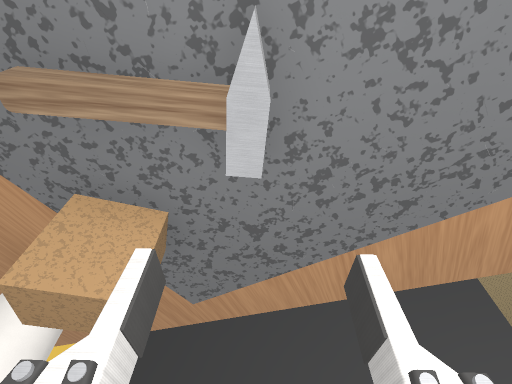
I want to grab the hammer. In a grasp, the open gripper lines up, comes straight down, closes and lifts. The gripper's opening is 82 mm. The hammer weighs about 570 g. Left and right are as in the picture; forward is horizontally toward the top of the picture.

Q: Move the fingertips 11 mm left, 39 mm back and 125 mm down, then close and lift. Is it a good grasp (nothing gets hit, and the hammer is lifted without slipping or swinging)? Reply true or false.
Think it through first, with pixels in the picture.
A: Open fingertips: [200, 173] and [292, 175]
Their height above the table: 3 mm
Way in: clear.
Between the pads: nothing. They close 3 mm to the side of it.
Answer: false
